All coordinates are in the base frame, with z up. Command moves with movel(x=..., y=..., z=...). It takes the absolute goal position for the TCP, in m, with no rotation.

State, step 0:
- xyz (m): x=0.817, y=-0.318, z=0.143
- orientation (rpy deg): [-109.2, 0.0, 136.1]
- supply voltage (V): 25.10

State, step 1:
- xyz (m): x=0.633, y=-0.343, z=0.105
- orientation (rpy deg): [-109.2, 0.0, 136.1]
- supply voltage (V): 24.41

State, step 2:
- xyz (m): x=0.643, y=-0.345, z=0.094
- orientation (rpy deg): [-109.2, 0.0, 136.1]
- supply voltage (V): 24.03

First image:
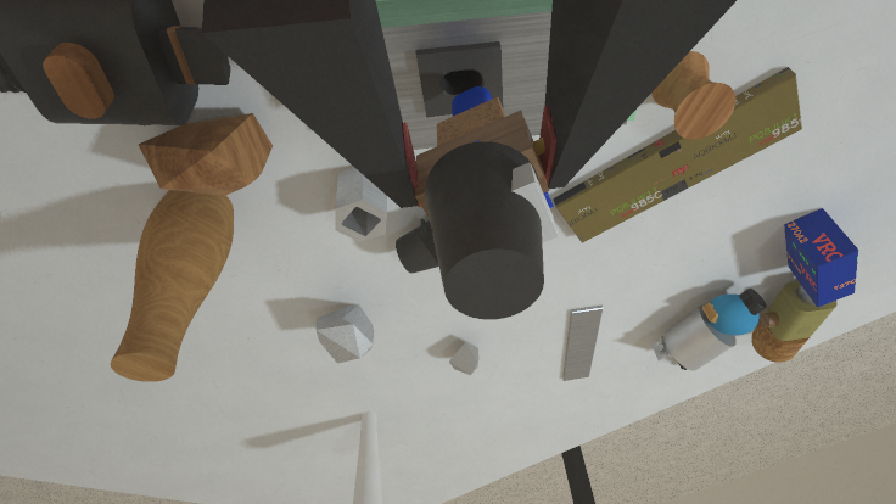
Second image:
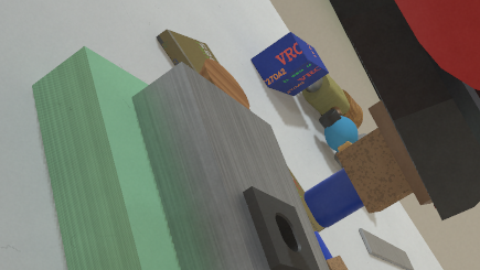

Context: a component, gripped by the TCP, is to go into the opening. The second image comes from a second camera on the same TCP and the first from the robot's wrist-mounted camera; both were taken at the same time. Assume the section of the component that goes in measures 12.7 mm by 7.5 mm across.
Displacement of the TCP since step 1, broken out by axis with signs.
x=0.010, y=-0.002, z=-0.011
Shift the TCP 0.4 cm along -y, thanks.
movel(x=0.643, y=-0.349, z=0.094)
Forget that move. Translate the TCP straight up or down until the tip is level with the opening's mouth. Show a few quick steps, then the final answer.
Now at x=0.643, y=-0.345, z=0.094
Move by x=0.000, y=0.000, z=-0.011
x: 0.643 + 0.000 = 0.643
y: -0.345 + 0.000 = -0.345
z: 0.094 - 0.011 = 0.083
Final answer: movel(x=0.643, y=-0.345, z=0.083)
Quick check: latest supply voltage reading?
24.03 V
